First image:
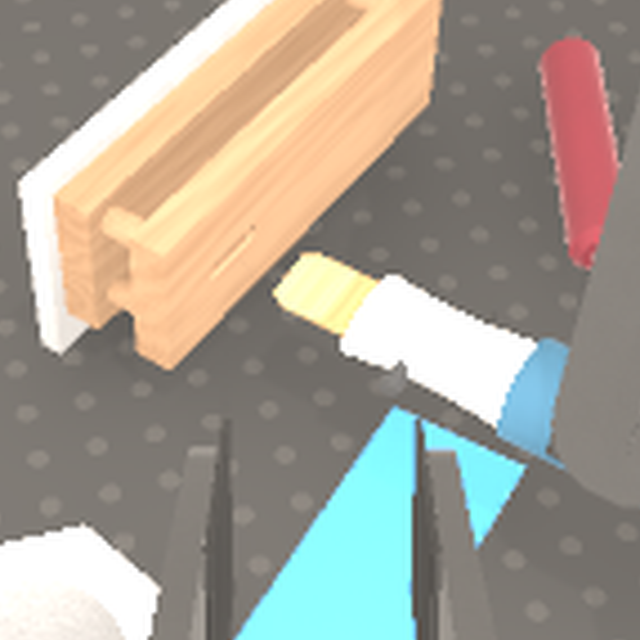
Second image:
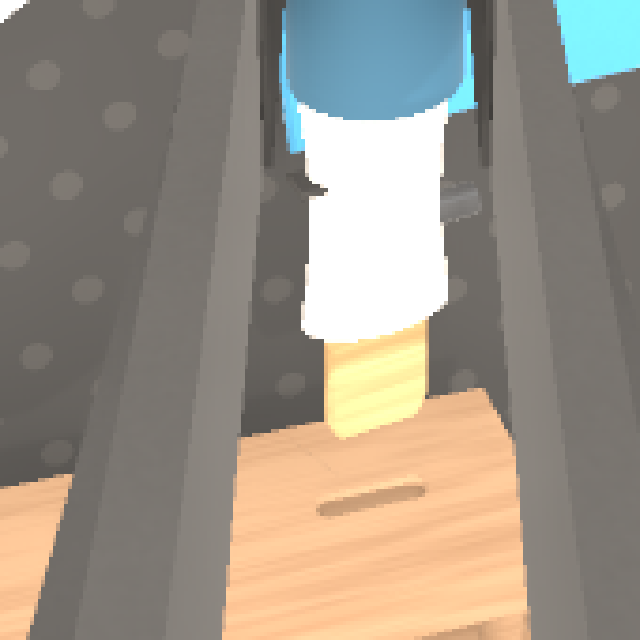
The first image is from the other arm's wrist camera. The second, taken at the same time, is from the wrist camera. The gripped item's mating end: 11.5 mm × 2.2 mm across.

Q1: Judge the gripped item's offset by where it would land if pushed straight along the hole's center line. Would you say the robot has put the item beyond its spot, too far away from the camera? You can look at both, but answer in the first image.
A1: No
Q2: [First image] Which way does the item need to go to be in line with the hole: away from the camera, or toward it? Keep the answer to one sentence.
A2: It needs to go away from the camera.
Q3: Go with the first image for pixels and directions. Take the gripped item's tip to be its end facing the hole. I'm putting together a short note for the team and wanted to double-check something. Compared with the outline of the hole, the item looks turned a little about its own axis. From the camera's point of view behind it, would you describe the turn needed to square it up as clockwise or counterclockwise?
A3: Clockwise
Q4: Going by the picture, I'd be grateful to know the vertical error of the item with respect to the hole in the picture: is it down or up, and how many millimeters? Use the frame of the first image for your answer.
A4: Up, 1.1 mm
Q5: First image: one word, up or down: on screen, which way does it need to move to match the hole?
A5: down
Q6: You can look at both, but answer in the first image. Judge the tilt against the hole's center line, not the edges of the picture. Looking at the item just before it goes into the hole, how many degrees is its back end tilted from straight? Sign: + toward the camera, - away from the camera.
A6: +1.7°
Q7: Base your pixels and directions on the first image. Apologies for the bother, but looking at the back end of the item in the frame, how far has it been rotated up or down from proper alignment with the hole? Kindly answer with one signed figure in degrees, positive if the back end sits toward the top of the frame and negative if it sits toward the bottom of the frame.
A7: +2.1°
